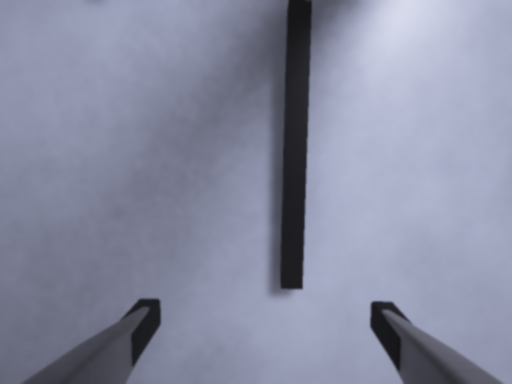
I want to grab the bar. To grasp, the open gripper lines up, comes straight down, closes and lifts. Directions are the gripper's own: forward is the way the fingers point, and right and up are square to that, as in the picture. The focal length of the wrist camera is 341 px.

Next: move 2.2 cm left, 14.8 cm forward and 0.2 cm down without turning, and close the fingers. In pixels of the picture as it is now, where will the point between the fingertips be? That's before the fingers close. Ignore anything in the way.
[239, 240]

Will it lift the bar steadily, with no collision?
No

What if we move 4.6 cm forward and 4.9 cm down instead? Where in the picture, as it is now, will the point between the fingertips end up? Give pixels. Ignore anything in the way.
[264, 360]

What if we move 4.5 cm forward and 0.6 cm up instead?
[264, 266]
